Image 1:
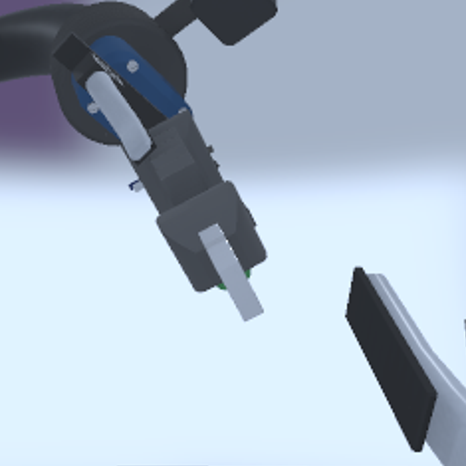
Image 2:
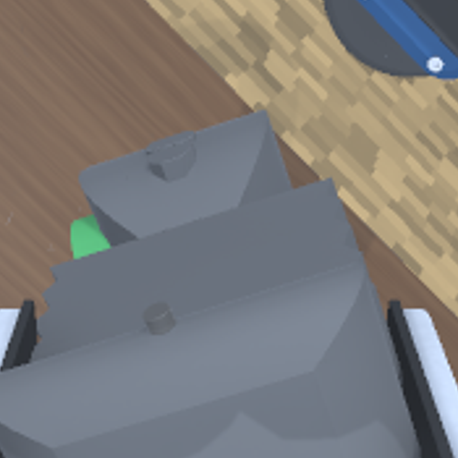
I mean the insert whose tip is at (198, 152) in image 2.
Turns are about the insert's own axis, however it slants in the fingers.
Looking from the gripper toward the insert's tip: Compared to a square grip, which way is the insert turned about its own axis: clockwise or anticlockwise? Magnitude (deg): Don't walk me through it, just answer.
19° anticlockwise
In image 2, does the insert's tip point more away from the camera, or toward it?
away
